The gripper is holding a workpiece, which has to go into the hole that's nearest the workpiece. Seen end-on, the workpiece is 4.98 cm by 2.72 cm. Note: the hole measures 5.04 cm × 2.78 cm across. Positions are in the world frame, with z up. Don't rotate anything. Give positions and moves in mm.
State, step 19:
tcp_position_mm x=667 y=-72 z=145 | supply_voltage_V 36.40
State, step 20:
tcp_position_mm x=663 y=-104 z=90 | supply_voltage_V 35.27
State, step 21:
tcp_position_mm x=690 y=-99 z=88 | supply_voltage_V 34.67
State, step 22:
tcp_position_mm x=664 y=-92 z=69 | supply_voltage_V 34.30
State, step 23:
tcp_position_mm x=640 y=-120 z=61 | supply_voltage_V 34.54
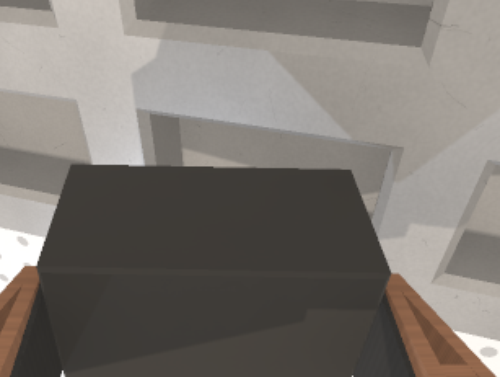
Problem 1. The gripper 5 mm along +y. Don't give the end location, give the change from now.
x=0 y=5 z=0

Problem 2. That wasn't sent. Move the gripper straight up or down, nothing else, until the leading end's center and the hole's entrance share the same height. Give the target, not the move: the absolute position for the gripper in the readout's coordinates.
x=640 y=-120 z=42
